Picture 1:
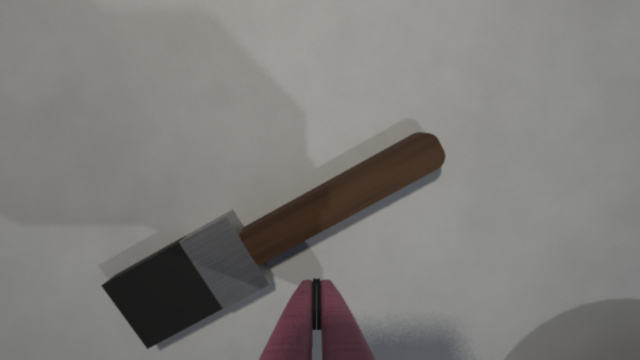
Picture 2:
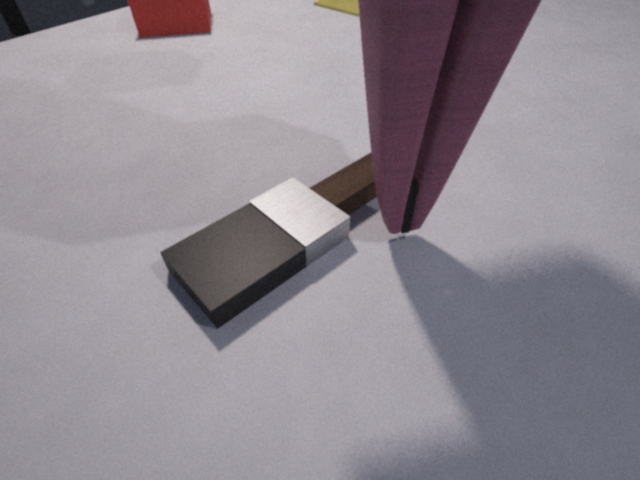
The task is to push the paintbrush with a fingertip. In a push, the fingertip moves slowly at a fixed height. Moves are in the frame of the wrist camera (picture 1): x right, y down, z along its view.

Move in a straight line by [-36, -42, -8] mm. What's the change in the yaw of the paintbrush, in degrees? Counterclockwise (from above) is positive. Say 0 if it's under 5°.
26
